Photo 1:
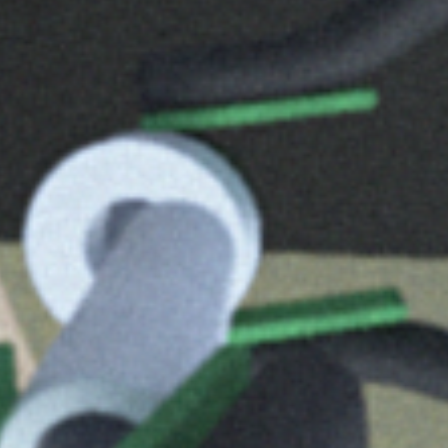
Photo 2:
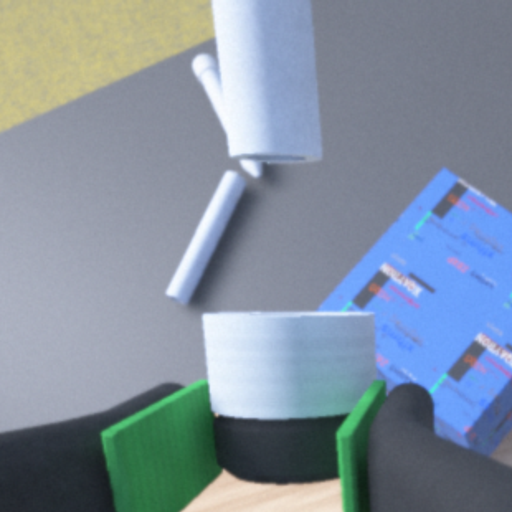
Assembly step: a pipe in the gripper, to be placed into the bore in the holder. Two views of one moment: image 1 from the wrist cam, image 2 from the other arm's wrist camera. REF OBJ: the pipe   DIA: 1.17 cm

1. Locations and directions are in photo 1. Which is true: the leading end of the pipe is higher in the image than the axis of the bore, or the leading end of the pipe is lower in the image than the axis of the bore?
higher
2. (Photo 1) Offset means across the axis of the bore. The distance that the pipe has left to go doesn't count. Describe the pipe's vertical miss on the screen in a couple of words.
Too far up
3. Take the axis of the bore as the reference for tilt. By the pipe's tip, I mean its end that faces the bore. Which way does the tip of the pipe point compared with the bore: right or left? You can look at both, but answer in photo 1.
Left
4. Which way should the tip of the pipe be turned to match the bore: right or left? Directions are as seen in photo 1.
Right
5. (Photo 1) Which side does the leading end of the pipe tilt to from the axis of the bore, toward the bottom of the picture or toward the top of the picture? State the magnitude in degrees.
0°
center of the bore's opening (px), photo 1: (137, 251)
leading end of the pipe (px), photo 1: (179, 255)
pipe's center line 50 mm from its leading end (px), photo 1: (141, 357)
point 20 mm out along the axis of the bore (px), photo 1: (104, 280)
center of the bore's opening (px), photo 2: (291, 313)
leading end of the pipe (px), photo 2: (277, 158)
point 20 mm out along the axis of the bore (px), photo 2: (282, 173)
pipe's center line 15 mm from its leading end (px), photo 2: (265, 28)
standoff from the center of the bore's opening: 20.5 mm
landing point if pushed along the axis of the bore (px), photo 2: (287, 315)
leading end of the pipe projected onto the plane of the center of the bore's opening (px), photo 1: (206, 228)
